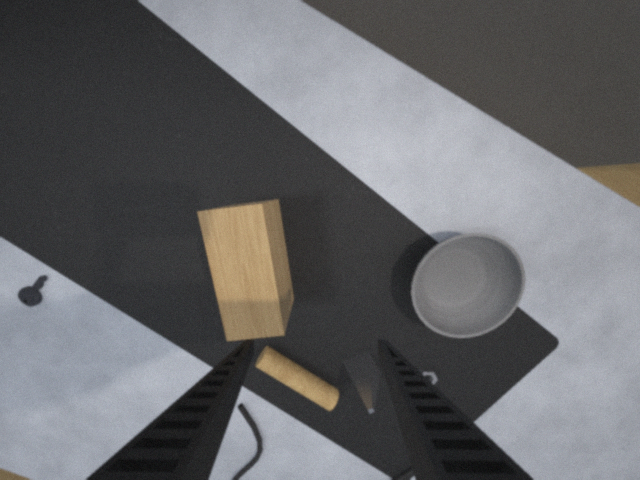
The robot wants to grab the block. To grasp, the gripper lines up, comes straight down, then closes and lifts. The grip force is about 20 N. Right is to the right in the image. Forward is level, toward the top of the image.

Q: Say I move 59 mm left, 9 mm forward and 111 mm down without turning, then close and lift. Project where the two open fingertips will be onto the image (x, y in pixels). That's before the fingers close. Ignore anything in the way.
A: (223, 262) and (289, 262)

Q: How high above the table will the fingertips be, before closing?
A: 21 mm

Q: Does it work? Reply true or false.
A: true
